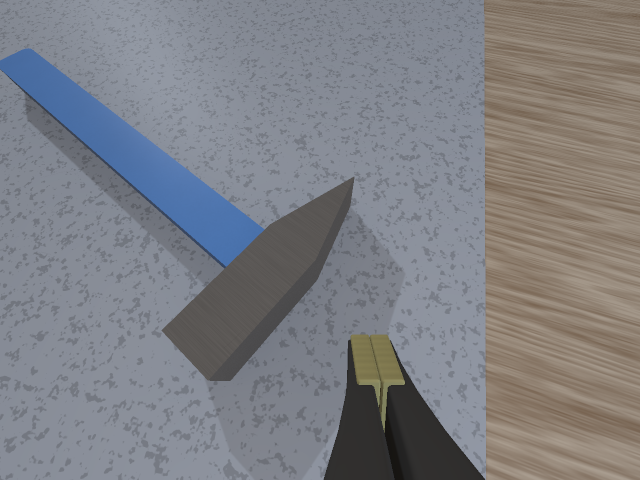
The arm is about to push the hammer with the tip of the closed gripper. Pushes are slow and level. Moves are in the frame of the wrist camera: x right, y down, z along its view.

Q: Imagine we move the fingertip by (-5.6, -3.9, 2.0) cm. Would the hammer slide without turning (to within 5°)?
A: Yes

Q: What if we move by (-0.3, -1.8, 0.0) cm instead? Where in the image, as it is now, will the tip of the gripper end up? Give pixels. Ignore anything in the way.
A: (360, 308)
